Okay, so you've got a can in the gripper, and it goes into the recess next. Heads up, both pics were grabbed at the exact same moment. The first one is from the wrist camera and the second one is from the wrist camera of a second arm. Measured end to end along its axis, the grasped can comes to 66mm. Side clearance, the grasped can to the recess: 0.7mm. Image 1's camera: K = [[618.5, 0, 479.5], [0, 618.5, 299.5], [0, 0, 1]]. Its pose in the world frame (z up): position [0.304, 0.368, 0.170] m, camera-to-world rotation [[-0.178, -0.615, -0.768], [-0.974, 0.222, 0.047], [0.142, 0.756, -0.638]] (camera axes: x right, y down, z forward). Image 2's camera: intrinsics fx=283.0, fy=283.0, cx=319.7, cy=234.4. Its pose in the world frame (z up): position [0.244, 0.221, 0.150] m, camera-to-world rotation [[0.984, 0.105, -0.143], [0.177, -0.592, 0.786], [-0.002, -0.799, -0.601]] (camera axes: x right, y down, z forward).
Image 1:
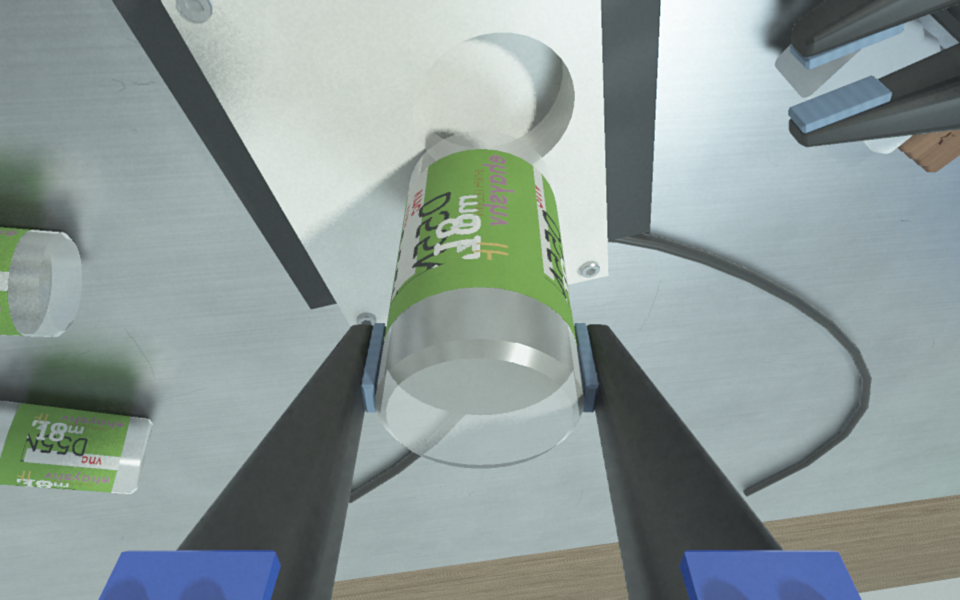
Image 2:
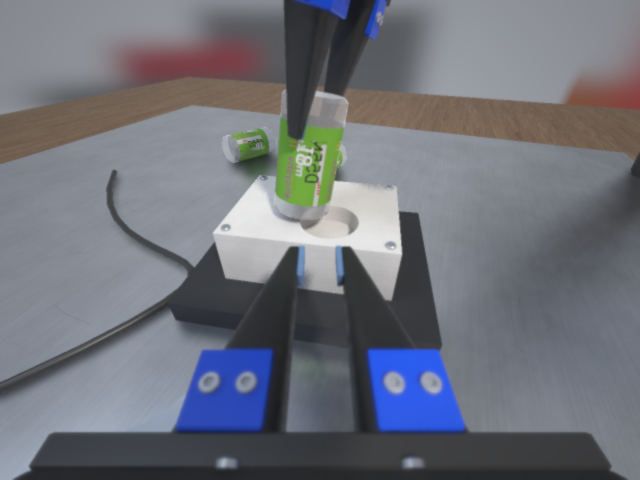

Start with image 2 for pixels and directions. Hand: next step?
Swing the can's back end 9° left and 6° towards the camera, pivoting on its leading end. Move the can 17 mm right and 10 mm towards the camera. Then guide it straight in.
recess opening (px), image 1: (494, 111)
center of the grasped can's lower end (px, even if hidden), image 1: (481, 191)
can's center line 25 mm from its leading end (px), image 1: (480, 258)
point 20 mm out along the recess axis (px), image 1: (510, 168)
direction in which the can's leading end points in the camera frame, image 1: [0.01, -0.69, 0.72]
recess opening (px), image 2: (329, 220)
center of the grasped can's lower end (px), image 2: (301, 208)
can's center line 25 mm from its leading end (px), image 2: (306, 169)
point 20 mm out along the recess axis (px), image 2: (329, 191)
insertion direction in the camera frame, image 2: [0.00, 0.80, 0.60]
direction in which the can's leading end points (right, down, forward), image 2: [-0.15, 0.85, 0.51]
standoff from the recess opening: 3 mm
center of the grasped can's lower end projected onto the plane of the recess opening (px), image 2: (301, 212)
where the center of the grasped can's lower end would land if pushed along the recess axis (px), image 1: (479, 184)

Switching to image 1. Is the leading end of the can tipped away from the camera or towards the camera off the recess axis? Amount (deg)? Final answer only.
8° away
